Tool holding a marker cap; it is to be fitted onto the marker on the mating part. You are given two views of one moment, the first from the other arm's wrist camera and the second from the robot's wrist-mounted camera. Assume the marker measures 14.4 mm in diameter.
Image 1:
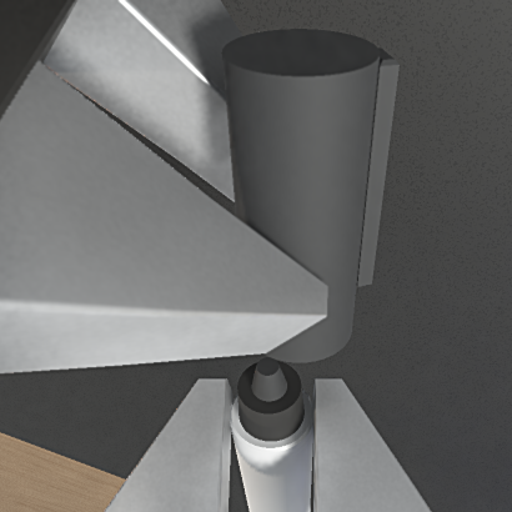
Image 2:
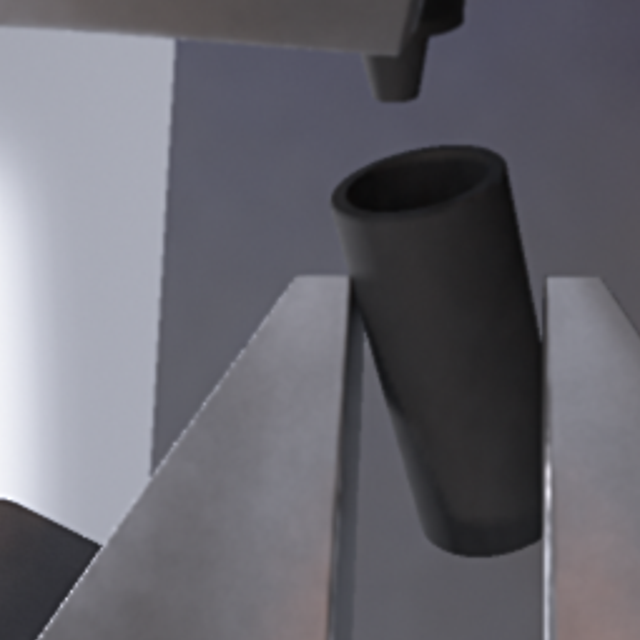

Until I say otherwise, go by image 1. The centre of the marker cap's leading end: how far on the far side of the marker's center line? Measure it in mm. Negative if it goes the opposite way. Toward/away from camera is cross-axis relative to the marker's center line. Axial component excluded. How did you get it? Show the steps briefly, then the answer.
Image 1: leading end at [298, 326], marker at [267, 366]
Image 2: leading end at [417, 179], marker at [396, 95]
Let g be the gap along the axis, d the offset away from image 1's camera, and s the offset to the right in image 1
s ≈ 6.0 mm
In image 1 it looks 6.5 mm out along the axis: 0.57 g + 0.82 d - 0.04 s = 6.5
In image 2 it looks 8.6 mm out along the axis: 0.95 g + 0.07 d - 0.31 s = 8.6
Solving: g = 11.0 mm, d = 0.6 mm
So: +0.6
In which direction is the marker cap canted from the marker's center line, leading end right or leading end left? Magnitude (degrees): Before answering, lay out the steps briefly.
Leading end at [298, 326]
30 mm back along its center line: [300, 159]
If it were straight, that would be at [298, 181]
The difference has a component of 3.7 px right
At about 7.5 px/mm, that's 3.7 / 7.5 = 0.5 mm
Its back end leans asin(0.5 / 30) = 1° that way, so its leading end points left
So: left, 1°
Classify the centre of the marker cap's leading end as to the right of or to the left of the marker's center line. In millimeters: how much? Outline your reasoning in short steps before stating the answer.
Leading end at [298, 326], marker at [267, 366]
Gap along the axis ≈ 11.1 mm
Pushed straight on, it lands at [298, 362]
Its miss has a component of 31.3 px right
Scale that way ≈ 5.2 px/mm
Offset = 31.3 / 5.2 = 6.0 mm
So: right, 6.0 mm
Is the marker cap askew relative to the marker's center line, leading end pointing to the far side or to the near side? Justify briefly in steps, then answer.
If it were straight, the marker cap would be seen about 39° from end-on
It's seen about 49° from end-on
Its back end leans 49 - 39 = 10° to the far side, so its leading end points to the near side
So: near side
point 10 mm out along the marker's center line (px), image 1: [265, 334]
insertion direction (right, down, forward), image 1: [0.00, 0.56, 0.83]
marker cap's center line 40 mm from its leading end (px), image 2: [489, 482]
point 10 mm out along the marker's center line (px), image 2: [401, 193]
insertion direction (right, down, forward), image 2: [0.00, -0.88, -0.47]
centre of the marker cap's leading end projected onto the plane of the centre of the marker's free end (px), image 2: [413, 75]
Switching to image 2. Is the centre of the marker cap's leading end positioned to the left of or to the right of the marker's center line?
right
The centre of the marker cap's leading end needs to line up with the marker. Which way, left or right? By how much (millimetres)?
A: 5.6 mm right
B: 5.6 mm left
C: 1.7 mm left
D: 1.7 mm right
C
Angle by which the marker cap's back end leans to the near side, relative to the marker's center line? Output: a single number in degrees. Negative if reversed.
+1
